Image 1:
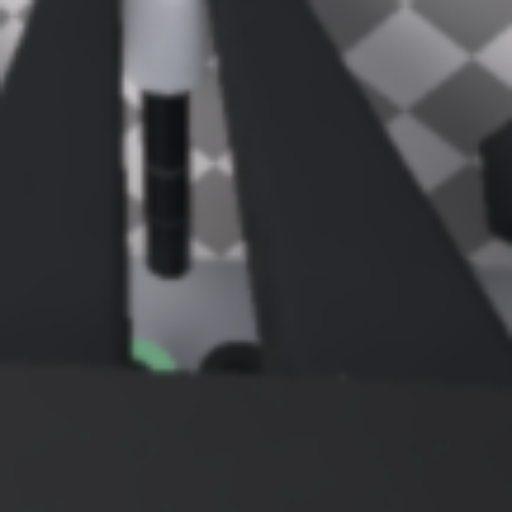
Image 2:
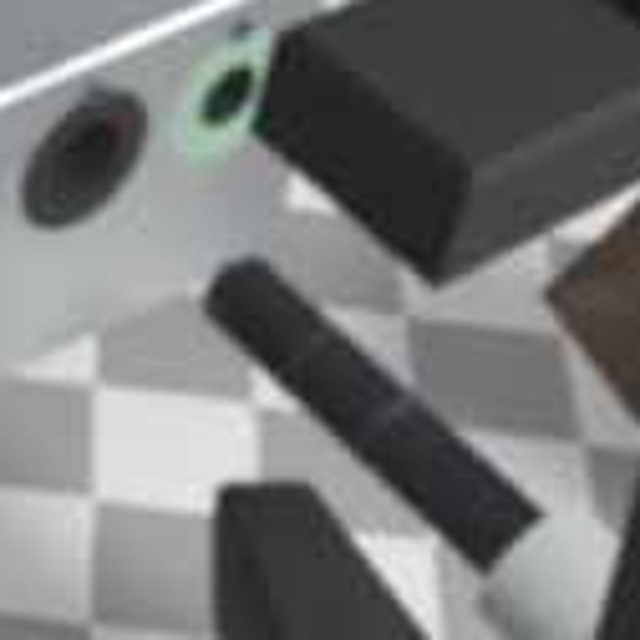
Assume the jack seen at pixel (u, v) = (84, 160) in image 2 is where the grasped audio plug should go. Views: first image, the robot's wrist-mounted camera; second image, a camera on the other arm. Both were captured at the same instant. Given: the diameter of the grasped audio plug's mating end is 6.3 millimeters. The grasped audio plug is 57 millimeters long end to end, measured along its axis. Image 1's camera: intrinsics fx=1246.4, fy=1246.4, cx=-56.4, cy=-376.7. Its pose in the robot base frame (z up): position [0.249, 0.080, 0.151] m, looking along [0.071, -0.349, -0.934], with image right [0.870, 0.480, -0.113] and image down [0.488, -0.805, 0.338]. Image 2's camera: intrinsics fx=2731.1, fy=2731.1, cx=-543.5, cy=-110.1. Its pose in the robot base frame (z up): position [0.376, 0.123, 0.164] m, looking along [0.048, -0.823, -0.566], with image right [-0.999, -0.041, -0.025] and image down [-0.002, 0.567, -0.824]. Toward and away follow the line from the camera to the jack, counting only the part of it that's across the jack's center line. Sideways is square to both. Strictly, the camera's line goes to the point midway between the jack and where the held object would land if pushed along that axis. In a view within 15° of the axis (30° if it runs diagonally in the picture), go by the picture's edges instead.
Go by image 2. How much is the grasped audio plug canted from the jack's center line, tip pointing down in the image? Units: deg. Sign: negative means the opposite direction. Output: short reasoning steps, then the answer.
Tip at (224, 279)
30 mm back along its center line: (532, 562)
If it were straight, that would be at (540, 536)
The difference has a component of 25.6 px down in the image
At about 14.75 px/mm, that's 25.6 / 14.75 = 1.7 mm
Its back end leans asin(1.7 / 30) = 3° that way, so its tip points up in the image
Answer: -3

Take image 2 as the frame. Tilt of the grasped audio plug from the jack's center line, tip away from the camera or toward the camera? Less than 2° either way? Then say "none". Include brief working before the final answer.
Tip at (224, 279)
30 mm back along its center line: (532, 562)
If it were straight, that would be at (540, 536)
The difference has a component of 12.1 px away from the camera
At about 5.86 px/mm, that's 12.1 / 5.86 = 2.1 mm
Its back end leans asin(2.1 / 30) = 4° that way, so its tip points toward the camera
Answer: toward

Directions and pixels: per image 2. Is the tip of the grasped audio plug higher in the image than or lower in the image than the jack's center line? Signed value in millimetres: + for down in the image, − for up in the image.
0.3

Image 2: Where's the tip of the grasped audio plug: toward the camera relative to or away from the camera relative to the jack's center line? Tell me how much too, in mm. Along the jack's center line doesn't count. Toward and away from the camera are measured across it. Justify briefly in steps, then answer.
Image 2: tip at (224, 279), jack at (84, 160)
Image 1: tip at (168, 267), jack at (246, 383)
Let g be the gap along the axis, d the offset away from image 2's camera, and s the offset downward in image 2
s ≈ 0.3 mm
In image 2 it looks 13.5 mm out along the axis: 0.85 g + 0.53 d = 13.5
In image 1 it looks -10.2 mm across the axis (right is positive): -0.75 d + 0.67 s = -10.2
Solving: g = 7.2 mm, d = 13.9 mm
Answer: away, 13.9 mm
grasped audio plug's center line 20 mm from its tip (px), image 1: (165, 137)
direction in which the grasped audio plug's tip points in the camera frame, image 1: [0.06, 0.97, 0.25]
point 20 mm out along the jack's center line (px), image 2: (281, 320)
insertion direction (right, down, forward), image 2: [-0.51, -0.48, 0.72]
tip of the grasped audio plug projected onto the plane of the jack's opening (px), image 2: (159, 226)
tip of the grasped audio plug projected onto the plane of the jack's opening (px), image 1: (169, 308)
